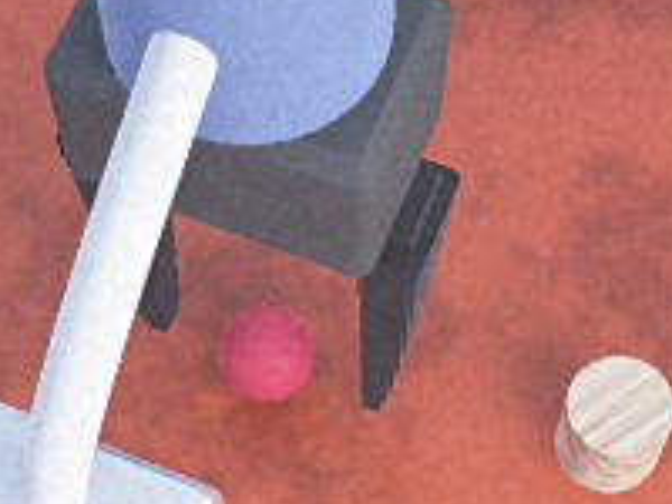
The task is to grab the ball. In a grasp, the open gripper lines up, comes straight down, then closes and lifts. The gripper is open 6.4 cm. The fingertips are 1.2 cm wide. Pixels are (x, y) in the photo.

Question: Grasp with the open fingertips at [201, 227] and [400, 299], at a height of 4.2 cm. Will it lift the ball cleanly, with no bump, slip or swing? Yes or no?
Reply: No
